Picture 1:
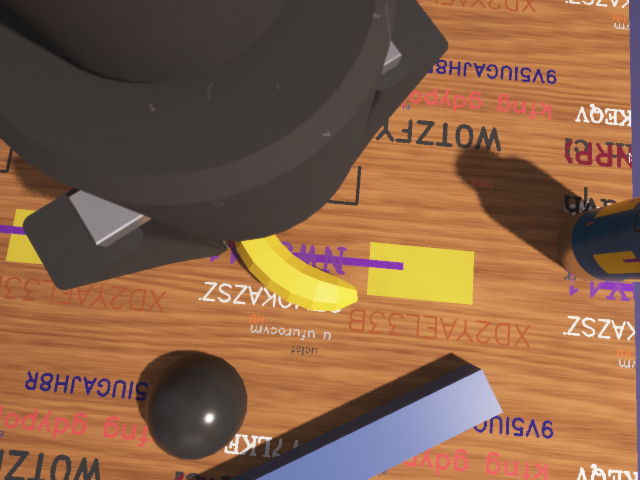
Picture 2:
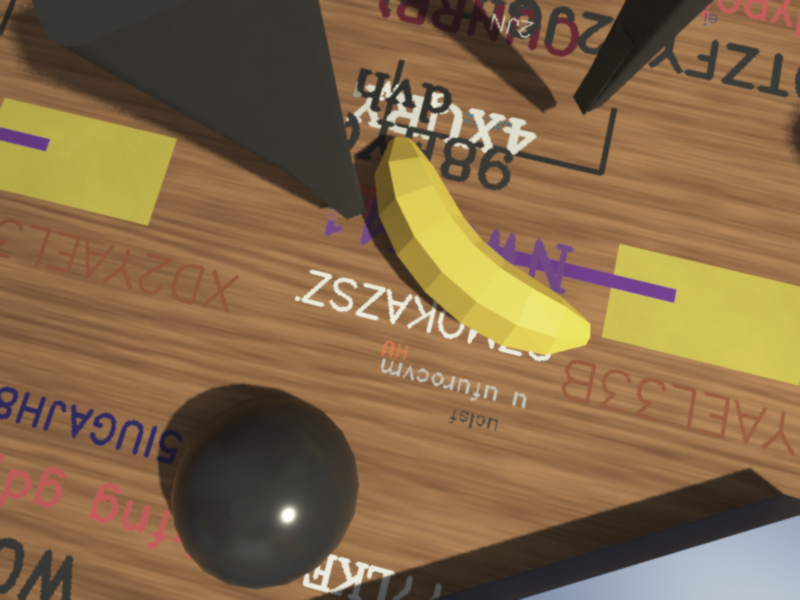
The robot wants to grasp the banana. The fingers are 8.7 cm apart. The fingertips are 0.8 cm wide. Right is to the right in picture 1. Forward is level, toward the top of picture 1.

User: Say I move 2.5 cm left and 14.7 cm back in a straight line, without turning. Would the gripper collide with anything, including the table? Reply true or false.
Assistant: true
